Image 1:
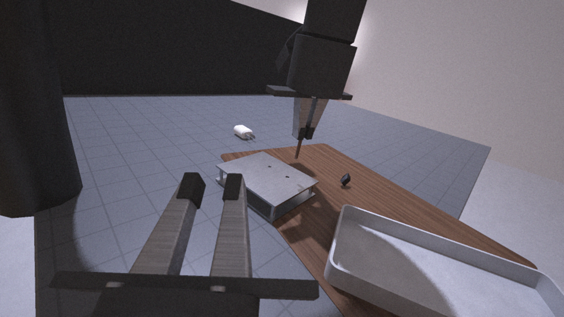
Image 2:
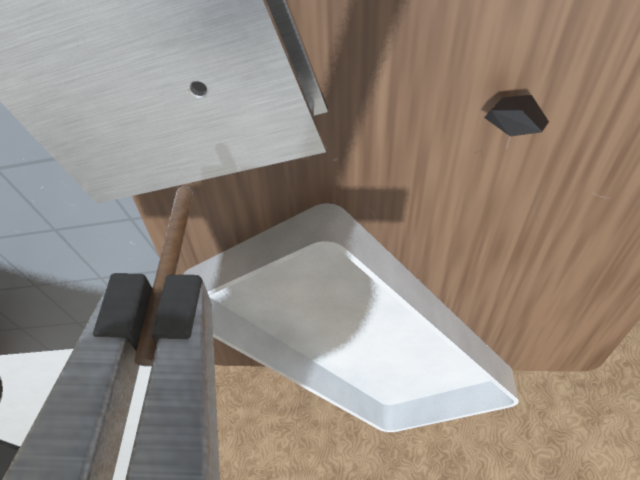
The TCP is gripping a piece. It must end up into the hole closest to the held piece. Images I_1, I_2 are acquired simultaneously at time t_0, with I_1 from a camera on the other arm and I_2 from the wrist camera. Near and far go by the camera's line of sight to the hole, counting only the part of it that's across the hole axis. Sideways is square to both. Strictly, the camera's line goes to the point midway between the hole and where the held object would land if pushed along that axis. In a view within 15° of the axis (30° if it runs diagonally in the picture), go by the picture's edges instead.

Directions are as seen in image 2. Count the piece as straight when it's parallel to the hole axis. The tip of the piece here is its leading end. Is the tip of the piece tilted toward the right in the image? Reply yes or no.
no

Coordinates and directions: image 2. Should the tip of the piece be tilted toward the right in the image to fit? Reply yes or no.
yes

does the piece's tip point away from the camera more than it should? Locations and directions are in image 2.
no

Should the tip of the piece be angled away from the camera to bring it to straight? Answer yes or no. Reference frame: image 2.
yes

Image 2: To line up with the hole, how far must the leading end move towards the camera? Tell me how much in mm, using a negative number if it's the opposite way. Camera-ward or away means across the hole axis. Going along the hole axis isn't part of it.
+7.9

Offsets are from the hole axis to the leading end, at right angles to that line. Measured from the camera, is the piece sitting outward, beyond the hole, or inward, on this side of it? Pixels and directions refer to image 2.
Outward
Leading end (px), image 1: (295, 159)
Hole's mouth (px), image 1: (287, 176)
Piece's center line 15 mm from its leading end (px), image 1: (298, 148)
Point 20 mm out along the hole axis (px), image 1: (289, 163)
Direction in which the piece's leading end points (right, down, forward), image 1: [-0.19, 0.86, 0.47]
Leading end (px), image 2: (186, 188)
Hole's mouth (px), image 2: (198, 89)
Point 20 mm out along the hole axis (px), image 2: (184, 135)
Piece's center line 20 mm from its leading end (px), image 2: (171, 252)
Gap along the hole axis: 30.4 mm
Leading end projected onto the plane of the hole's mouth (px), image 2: (206, 115)
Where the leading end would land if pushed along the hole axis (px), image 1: (291, 180)
